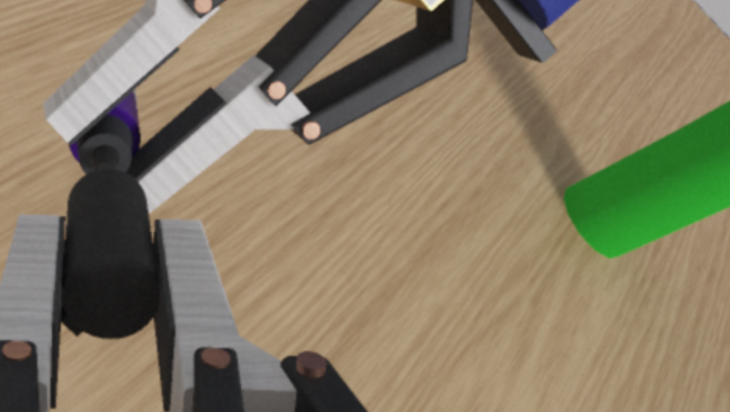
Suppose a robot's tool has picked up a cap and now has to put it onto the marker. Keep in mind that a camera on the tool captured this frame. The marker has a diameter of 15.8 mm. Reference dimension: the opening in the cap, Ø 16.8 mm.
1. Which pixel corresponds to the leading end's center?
(107, 205)

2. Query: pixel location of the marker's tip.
(105, 171)

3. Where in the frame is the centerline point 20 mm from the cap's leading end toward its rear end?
(109, 247)

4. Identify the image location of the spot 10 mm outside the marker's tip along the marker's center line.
(105, 188)

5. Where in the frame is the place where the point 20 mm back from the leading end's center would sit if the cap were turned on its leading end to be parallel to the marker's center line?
(108, 248)

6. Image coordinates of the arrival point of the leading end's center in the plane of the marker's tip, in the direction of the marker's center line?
(106, 162)

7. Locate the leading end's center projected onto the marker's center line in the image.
(106, 214)

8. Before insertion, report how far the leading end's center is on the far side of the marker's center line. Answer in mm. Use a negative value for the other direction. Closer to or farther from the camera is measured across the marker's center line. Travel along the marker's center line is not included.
-3
